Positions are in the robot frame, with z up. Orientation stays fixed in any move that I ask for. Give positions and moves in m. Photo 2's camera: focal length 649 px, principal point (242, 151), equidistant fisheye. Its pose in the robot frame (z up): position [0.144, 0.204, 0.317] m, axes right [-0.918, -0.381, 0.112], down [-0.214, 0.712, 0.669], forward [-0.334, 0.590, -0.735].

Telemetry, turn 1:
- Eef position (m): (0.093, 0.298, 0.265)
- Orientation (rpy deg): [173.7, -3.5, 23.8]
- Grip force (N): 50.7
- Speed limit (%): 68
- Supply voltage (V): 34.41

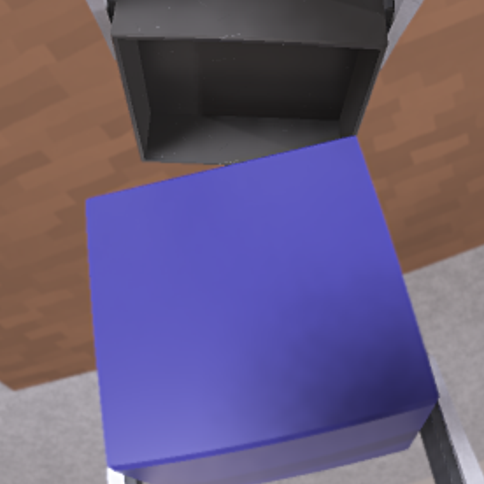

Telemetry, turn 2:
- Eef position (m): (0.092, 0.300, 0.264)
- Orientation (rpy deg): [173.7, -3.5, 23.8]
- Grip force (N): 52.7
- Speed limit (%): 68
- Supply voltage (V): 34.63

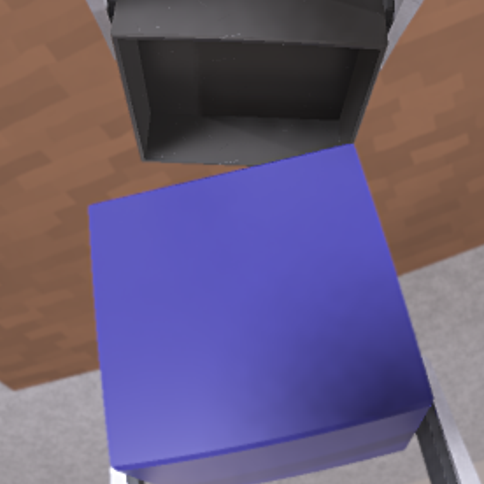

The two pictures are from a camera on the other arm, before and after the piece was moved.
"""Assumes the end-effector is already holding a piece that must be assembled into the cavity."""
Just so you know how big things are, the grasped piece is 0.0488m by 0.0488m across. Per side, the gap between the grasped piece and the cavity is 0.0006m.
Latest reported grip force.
52.7 N
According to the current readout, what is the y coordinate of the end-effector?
0.300
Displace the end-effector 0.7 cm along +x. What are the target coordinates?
(0.099, 0.300, 0.264)
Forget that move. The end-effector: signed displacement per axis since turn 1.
(-0.001, 0.002, -0.001)
